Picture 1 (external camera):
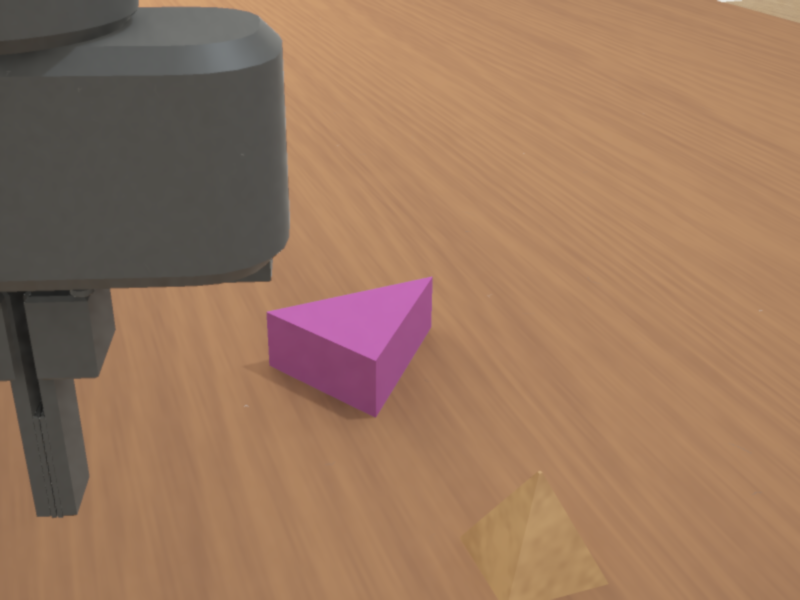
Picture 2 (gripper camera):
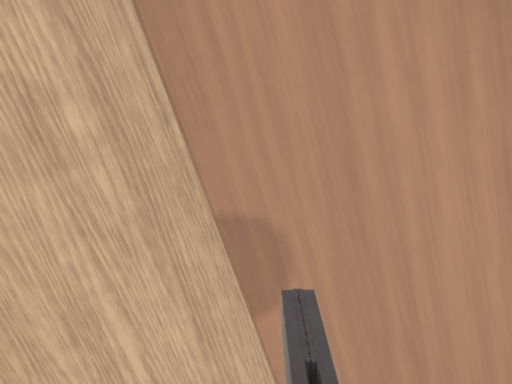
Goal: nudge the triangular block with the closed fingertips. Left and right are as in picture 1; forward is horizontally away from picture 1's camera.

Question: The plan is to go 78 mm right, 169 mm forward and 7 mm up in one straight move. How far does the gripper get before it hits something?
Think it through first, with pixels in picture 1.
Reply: Path of the gripper's tip: (64, 498) to (382, 223)
Height above the table: 48 mm to 55 mm
Nothing is in the way.
Answer: All the way
